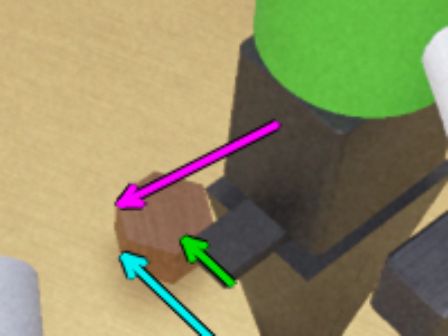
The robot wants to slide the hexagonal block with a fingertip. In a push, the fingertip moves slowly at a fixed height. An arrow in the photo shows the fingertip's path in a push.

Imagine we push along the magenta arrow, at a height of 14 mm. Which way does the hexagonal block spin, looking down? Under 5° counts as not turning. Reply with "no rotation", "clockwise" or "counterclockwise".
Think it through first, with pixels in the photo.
The push goes from (275, 125) to (121, 203).
In the photo, it goes mostly left.
The center of mass is at (163, 227). Projected to the push's height, it's at (164, 219).
The push's line passes above the center of mass.
Pushing left, above the center of mass, turns it counterclockwise.
Answer: counterclockwise
